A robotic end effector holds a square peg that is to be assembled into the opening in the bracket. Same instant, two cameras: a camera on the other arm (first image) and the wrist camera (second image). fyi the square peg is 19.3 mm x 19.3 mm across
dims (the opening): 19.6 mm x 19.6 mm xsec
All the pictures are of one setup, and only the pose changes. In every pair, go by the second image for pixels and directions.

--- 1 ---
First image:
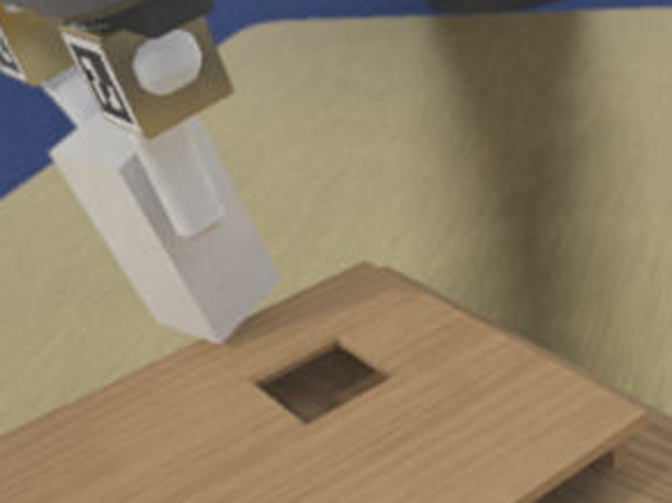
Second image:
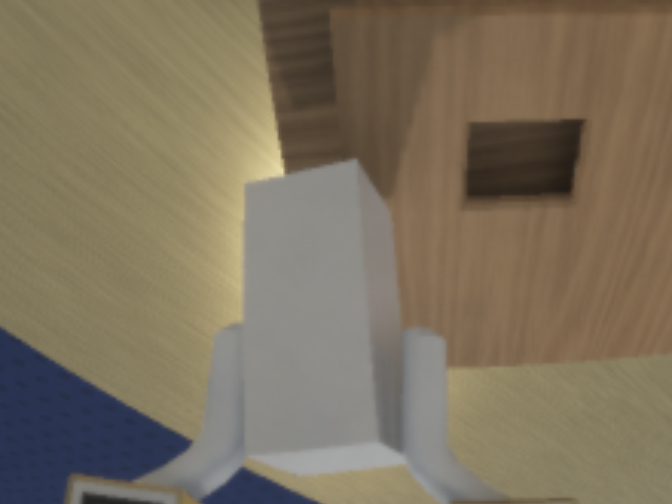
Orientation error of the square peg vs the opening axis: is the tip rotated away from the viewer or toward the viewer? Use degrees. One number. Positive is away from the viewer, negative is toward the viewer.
-13.8
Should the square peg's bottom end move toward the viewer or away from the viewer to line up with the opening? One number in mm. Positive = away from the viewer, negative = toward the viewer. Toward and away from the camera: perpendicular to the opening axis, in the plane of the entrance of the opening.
-1.4
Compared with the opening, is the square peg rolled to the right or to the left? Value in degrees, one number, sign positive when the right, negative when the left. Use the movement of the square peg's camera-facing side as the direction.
-15.1
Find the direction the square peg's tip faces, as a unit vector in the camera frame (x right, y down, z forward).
[-0.11, -0.78, 0.62]

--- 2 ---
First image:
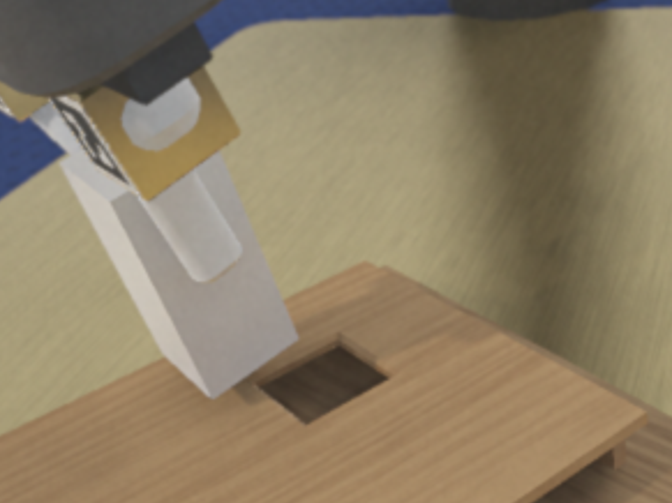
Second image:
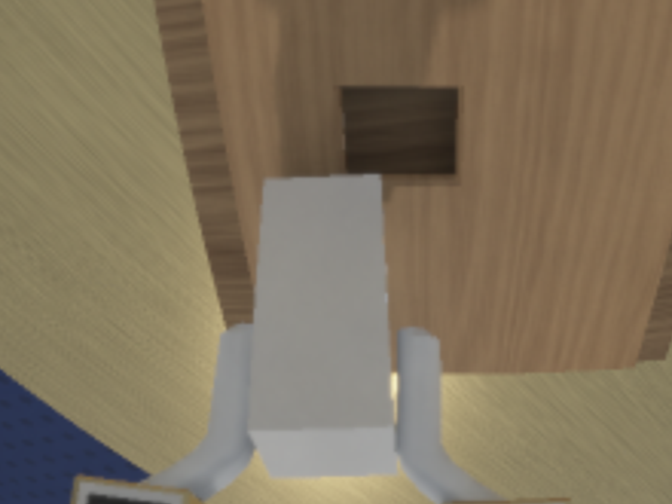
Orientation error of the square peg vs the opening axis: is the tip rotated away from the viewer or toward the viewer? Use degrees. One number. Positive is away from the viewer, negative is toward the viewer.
-9.5
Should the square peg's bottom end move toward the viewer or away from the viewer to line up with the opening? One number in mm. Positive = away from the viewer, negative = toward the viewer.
-12.6
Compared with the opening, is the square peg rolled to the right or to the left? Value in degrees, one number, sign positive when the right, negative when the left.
0.0
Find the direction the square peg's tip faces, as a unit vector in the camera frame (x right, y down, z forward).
[-0.08, -0.66, 0.75]

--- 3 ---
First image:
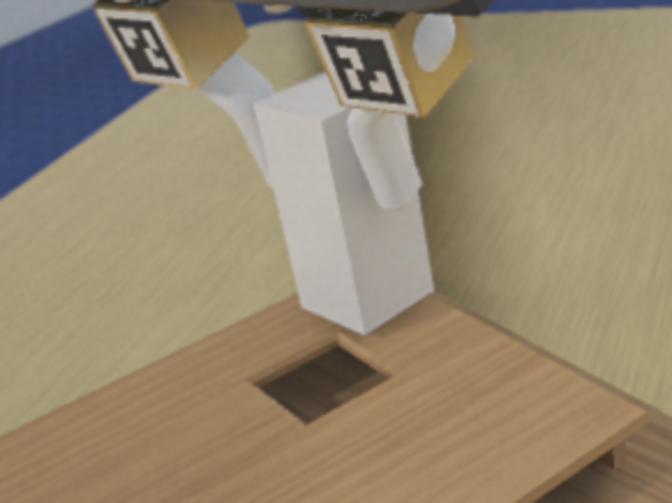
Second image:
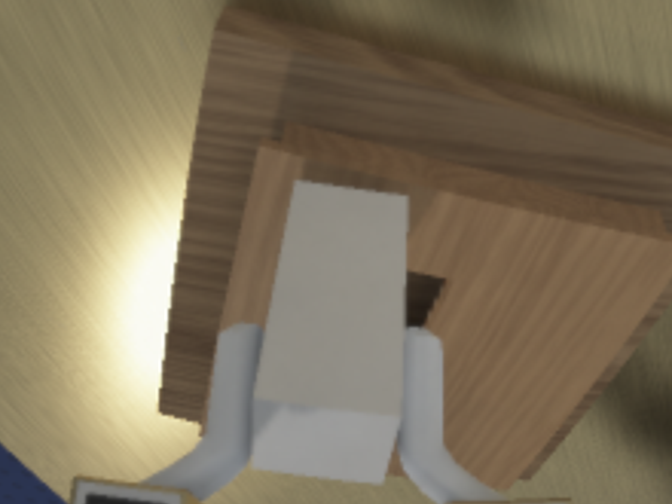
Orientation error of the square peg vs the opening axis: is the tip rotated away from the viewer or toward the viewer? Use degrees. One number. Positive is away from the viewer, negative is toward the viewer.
-0.2
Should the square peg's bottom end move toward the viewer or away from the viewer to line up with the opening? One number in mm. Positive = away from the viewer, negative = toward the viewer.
22.1
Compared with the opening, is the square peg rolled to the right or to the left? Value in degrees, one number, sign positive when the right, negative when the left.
-7.6
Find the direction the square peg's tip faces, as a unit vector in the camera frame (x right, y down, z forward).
[0.00, -0.52, 0.85]

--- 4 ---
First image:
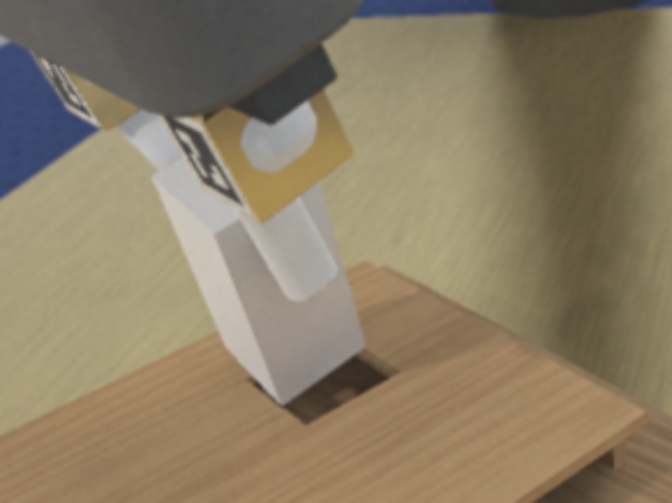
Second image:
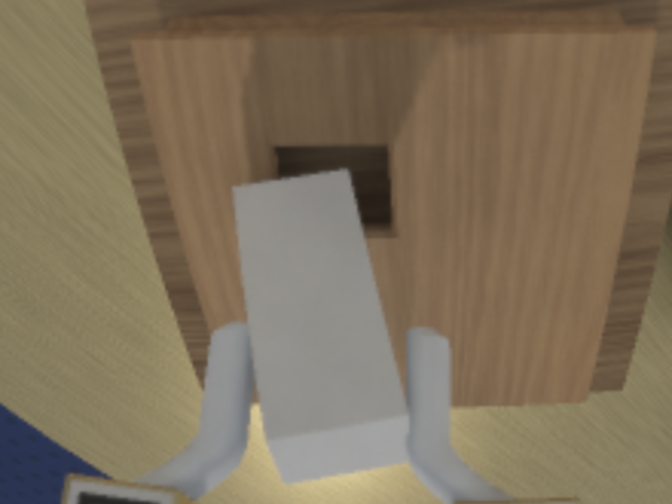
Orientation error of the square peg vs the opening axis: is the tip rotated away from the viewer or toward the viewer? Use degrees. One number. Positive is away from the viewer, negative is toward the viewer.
-7.7
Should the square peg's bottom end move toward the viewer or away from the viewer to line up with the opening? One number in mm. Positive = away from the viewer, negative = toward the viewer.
-2.4
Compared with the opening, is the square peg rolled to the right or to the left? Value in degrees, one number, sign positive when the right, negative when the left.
0.9
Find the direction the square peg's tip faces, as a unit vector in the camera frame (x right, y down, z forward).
[-0.24, -0.65, 0.72]

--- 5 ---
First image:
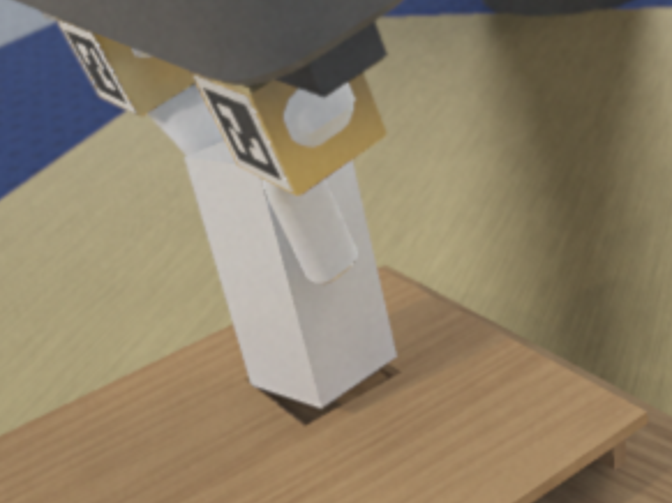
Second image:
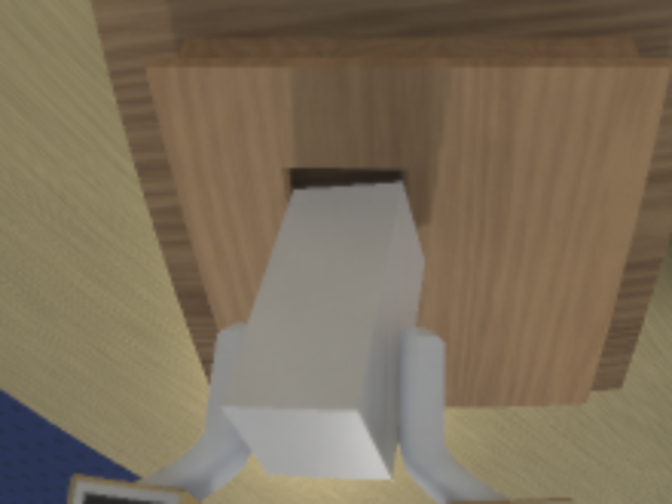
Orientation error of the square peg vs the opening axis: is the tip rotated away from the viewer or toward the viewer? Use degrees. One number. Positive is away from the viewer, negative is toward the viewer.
0.4
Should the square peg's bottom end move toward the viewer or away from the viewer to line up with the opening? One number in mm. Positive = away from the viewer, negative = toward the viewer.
-0.3
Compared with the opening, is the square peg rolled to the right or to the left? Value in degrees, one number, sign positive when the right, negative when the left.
-11.2
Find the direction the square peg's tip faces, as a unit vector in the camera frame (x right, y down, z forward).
[0.11, -0.55, 0.83]

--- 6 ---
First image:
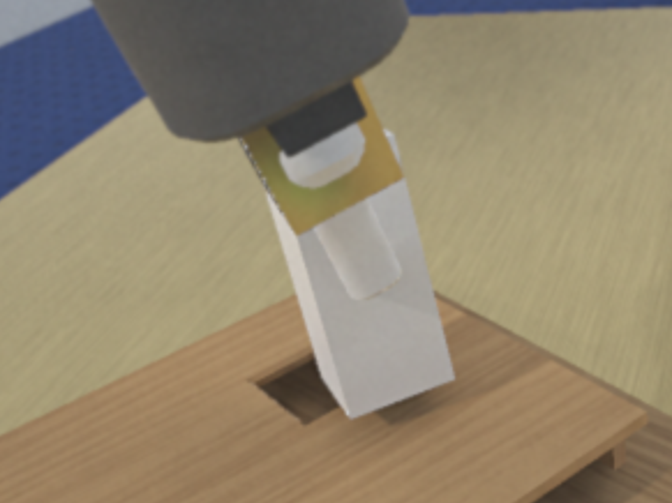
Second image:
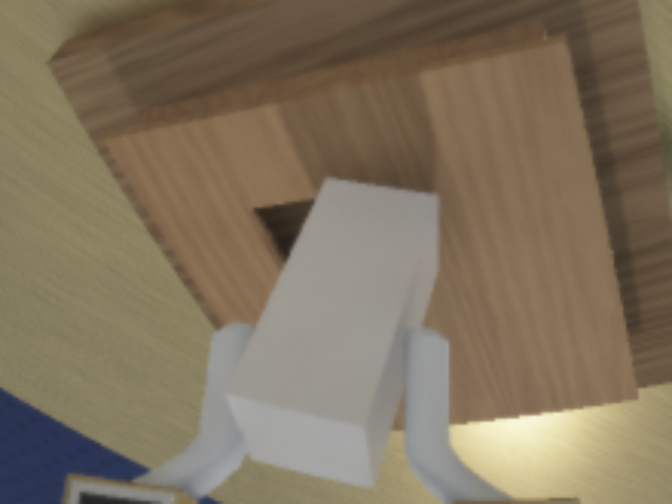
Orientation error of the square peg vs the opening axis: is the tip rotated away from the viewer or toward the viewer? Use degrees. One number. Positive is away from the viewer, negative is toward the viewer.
-3.9
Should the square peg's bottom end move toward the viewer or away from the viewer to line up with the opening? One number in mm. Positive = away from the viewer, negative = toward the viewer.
11.3
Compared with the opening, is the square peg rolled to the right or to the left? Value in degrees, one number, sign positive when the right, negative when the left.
16.5
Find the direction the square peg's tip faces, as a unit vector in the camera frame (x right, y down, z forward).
[0.22, -0.56, 0.80]
